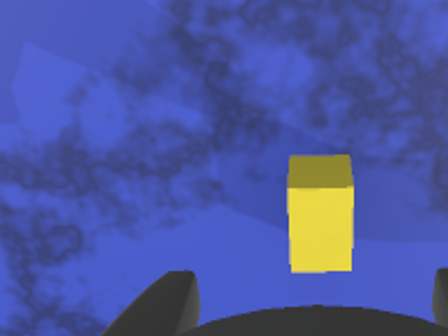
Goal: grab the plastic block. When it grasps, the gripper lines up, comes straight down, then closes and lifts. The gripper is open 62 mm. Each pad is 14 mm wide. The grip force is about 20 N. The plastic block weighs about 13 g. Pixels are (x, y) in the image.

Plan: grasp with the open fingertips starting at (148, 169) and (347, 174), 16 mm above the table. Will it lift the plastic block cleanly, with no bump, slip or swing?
No.
